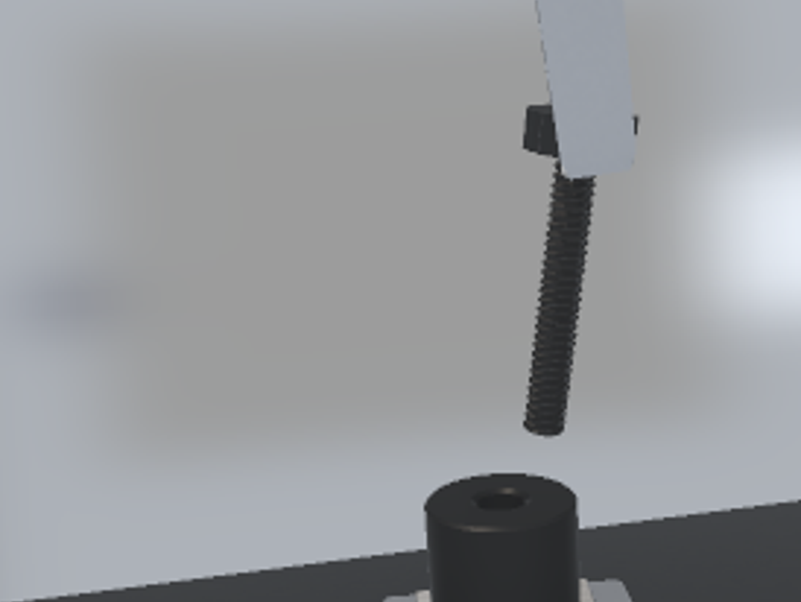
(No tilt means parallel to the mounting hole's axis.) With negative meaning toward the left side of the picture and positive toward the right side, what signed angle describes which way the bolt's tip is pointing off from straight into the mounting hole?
-8°
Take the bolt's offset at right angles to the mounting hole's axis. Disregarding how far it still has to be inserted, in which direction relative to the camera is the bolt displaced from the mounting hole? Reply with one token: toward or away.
toward
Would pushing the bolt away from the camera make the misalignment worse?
No
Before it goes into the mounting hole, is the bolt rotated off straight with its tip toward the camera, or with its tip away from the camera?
It's rotated with its tip away from the camera.
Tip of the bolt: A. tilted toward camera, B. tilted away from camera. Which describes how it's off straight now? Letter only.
B
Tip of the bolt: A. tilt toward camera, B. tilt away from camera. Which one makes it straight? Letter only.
A
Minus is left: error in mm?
6 mm
